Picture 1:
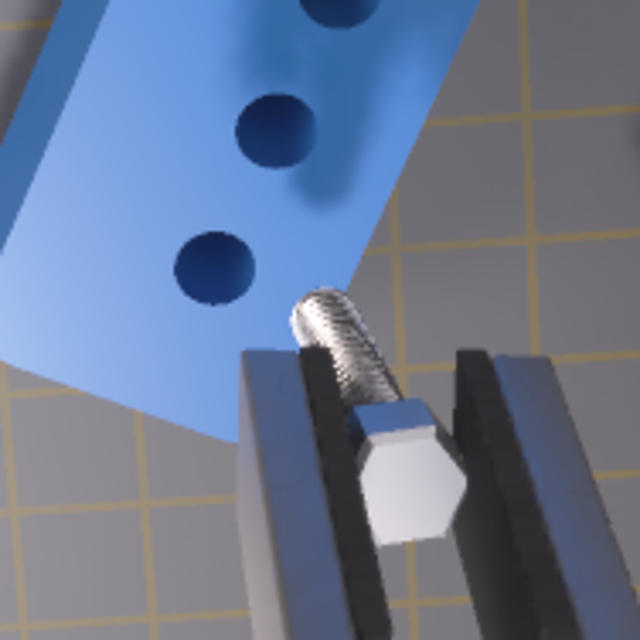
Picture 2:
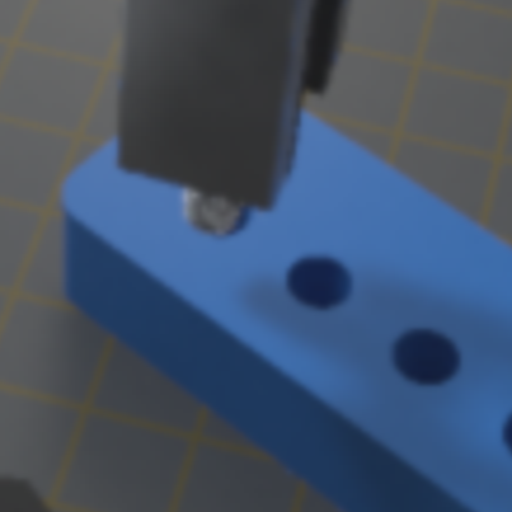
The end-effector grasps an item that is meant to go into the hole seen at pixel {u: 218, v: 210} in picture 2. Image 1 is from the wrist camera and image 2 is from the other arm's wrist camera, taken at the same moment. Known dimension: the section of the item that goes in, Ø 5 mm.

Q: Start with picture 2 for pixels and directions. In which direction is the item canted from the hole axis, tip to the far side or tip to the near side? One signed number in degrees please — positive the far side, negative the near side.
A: 5.3

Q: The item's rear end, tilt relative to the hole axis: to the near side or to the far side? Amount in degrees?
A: near side, 5.3°

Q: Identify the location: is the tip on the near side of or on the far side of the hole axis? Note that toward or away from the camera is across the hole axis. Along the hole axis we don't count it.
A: near side

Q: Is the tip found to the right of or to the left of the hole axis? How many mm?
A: left, 0.6 mm
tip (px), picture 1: (324, 316)
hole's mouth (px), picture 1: (214, 268)
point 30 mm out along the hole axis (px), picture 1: (272, 520)
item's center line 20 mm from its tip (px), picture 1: (402, 476)
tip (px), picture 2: (211, 212)
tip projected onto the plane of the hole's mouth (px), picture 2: (205, 268)
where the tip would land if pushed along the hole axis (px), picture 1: (305, 256)
